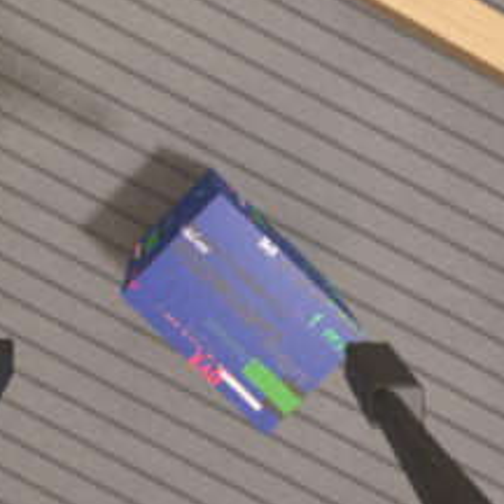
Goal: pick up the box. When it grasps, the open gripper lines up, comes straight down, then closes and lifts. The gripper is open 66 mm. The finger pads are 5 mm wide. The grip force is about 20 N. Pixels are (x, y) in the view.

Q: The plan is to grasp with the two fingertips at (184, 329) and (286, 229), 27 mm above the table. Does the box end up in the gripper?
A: Yes.
